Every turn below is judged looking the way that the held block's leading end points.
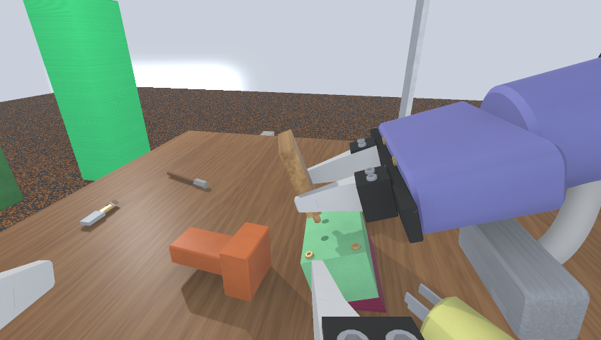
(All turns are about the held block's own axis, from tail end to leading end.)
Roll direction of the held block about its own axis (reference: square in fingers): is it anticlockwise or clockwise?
anticlockwise
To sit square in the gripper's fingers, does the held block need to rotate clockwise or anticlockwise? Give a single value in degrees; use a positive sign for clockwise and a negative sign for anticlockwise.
10
